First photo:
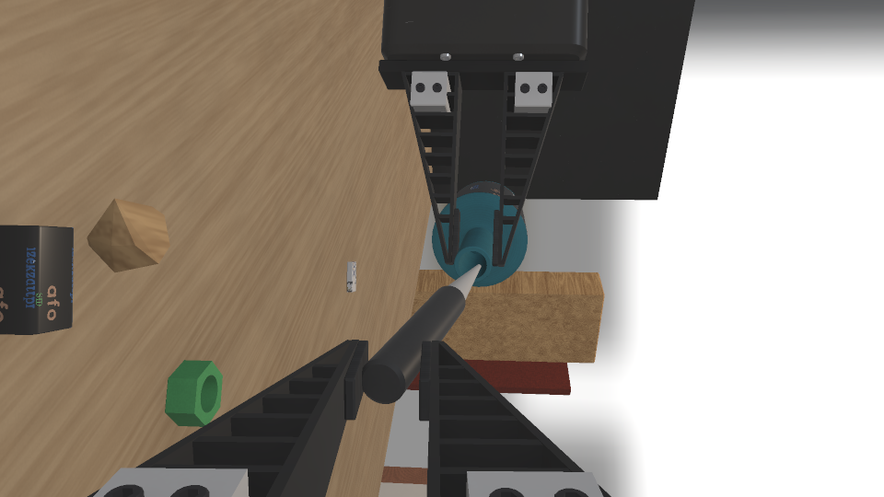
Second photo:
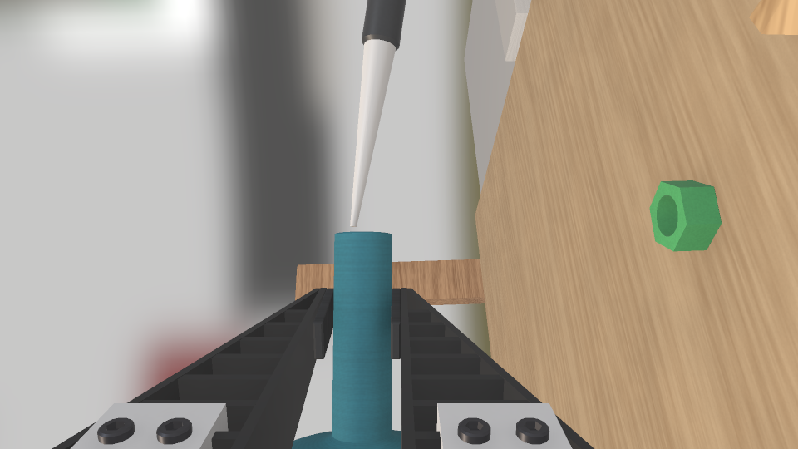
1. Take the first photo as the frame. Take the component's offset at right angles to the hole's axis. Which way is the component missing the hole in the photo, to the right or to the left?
It's missing it to the right.

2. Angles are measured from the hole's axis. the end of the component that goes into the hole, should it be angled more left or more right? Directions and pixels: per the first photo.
left

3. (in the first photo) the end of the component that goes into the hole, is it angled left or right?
right

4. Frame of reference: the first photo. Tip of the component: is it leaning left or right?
Right.
